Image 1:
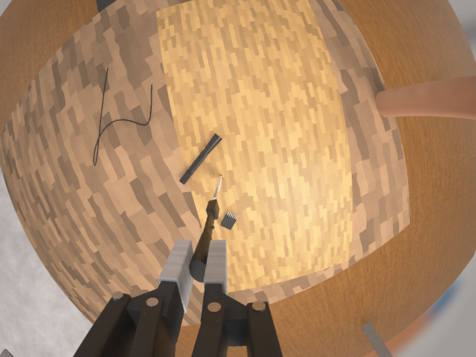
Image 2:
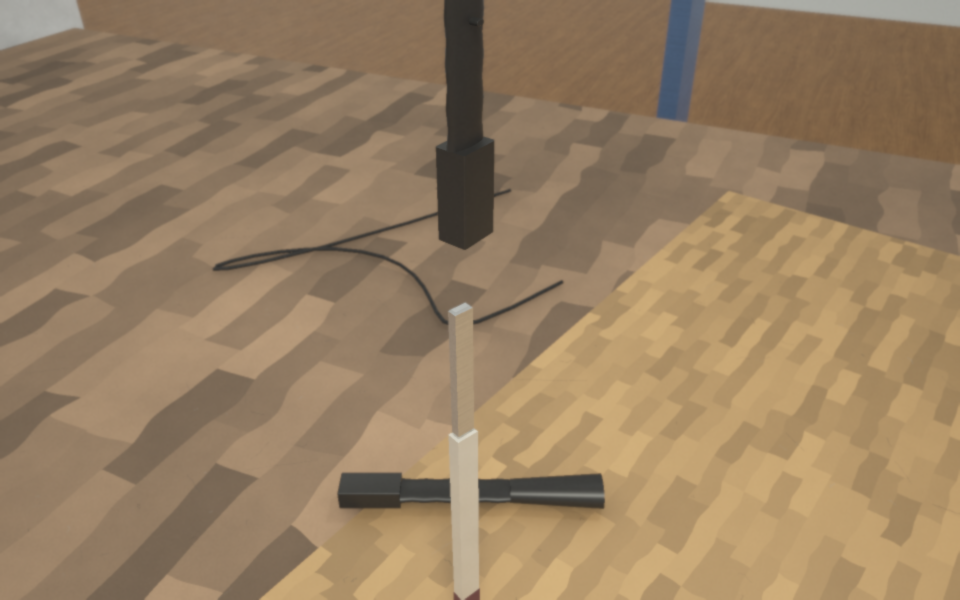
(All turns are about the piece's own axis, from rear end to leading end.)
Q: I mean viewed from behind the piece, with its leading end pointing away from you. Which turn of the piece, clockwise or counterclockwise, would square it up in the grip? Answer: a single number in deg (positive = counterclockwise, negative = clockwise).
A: -12.3
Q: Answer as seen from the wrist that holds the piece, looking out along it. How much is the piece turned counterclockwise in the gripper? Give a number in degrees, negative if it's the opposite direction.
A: 12.3
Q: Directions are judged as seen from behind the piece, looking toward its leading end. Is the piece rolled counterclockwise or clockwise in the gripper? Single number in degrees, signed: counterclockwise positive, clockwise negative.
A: 12.3
